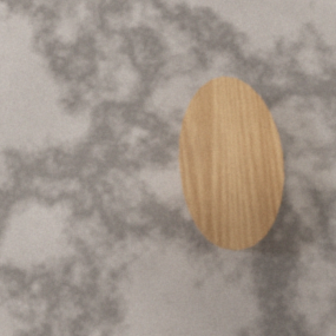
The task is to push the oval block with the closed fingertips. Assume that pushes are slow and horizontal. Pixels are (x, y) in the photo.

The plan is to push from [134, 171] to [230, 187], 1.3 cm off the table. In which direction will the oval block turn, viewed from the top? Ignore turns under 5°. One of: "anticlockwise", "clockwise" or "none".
anticlockwise

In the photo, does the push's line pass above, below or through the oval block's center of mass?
Below it
